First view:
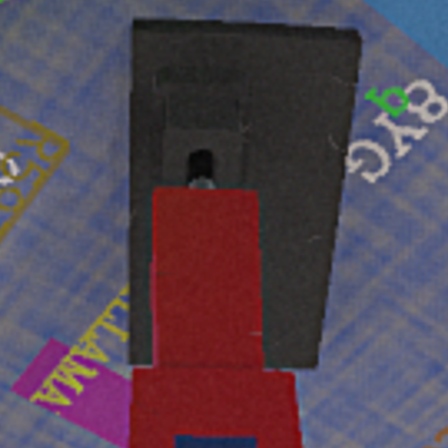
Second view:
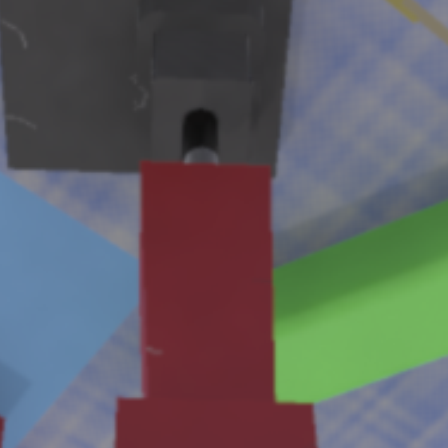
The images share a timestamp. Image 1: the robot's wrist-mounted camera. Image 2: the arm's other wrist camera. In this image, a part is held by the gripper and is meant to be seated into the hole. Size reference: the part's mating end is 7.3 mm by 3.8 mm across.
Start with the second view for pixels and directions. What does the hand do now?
It's lined up and straight, so guide it straight in.
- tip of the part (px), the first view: (201, 199)
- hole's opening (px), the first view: (200, 173)
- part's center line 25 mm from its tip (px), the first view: (204, 300)
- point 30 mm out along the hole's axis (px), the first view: (204, 287)
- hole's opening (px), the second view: (199, 141)
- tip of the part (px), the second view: (200, 176)
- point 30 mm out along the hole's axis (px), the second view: (204, 294)
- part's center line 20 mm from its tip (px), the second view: (203, 281)
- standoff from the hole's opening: 7.7 mm
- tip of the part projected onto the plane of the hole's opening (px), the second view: (199, 141)
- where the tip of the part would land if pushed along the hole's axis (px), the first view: (200, 173)
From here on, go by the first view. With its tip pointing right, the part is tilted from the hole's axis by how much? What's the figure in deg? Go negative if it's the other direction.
0.0
